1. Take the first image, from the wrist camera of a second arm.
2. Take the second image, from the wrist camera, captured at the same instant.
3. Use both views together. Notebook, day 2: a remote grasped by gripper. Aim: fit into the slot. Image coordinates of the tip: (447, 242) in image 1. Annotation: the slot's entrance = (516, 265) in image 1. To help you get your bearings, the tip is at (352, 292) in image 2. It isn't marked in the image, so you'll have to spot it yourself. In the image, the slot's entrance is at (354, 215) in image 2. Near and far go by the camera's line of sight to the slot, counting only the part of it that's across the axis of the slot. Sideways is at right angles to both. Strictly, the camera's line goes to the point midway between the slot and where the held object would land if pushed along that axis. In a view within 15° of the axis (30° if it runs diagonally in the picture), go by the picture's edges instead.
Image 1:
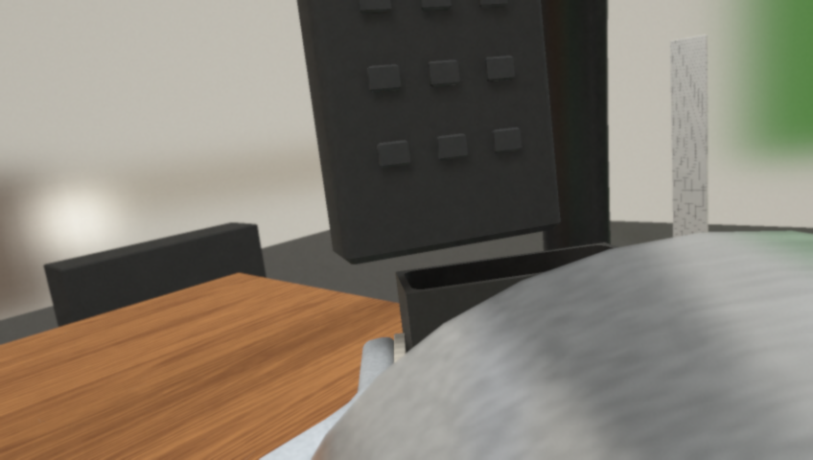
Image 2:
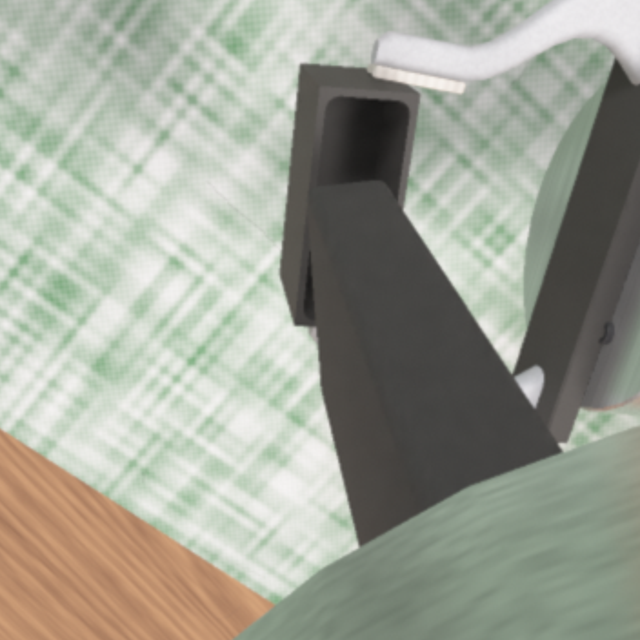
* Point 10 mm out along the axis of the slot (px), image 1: (511, 212)
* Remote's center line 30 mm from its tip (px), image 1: (427, 75)
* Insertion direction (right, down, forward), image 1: [0.12, 0.98, 0.15]
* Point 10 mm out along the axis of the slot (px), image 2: (363, 230)
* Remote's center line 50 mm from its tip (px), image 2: (399, 413)
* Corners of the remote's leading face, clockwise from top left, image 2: (312, 192), (380, 185), (388, 383), (326, 390)
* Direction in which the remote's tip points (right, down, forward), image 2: [-0.04, -0.44, 0.90]
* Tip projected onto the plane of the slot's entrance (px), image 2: (347, 281)
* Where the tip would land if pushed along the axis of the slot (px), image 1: (450, 275)
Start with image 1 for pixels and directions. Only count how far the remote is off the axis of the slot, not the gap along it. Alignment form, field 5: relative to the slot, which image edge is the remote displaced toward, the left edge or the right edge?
Left edge
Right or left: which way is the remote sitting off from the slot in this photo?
left
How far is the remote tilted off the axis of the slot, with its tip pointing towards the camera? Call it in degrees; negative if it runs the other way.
1.3
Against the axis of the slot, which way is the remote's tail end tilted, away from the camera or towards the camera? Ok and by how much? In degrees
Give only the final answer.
Away, 1.3 degrees
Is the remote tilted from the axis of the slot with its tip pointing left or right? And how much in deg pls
Right, 0.7 degrees
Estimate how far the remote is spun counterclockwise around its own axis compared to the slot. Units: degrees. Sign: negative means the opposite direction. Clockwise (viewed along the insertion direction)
10.3
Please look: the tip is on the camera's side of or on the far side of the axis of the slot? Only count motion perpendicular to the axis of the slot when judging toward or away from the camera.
Camera's side
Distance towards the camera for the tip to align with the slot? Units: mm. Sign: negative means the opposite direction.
-3.2
